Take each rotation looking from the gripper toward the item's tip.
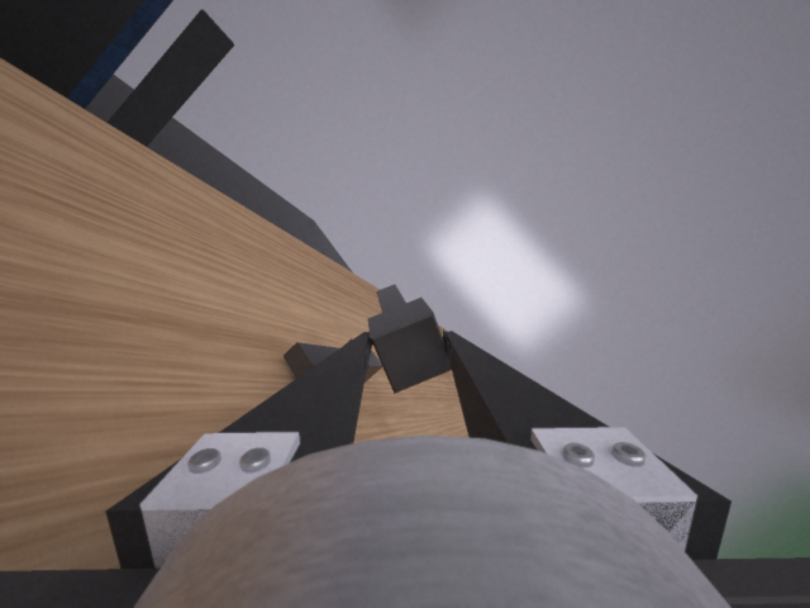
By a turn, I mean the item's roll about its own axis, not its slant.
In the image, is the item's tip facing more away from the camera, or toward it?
Away

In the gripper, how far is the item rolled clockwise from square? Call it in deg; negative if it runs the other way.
-20
